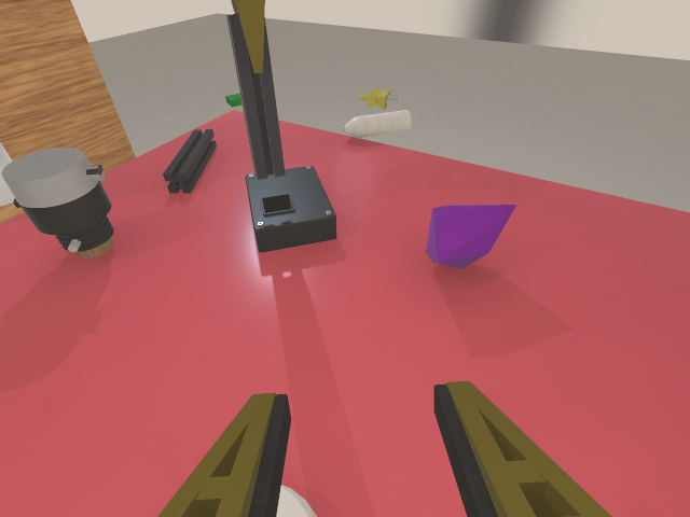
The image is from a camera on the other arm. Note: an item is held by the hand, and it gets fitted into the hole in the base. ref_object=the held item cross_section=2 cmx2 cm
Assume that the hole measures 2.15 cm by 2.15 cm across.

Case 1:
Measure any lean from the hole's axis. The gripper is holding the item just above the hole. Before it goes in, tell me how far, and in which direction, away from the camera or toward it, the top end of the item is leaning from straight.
9 degrees, away from the camera
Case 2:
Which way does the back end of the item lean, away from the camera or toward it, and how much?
Away from the camera, 9 degrees.
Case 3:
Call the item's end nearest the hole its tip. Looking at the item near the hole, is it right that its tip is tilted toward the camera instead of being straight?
Yes
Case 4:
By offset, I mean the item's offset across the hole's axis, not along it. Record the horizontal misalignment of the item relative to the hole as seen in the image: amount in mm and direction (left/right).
3 mm left
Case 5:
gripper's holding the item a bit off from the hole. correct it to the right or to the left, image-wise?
to the right
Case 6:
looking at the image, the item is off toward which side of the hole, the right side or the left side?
the left side
